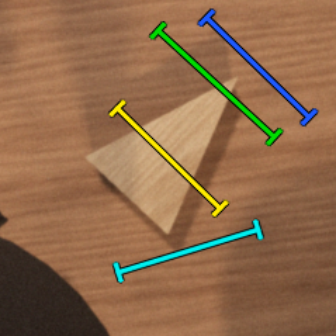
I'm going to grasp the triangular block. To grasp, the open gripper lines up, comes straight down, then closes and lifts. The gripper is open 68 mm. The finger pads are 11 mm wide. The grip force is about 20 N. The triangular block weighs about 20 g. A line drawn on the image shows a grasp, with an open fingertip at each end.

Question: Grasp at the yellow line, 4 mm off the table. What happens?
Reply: It's held firmly, and lifts cleanly.
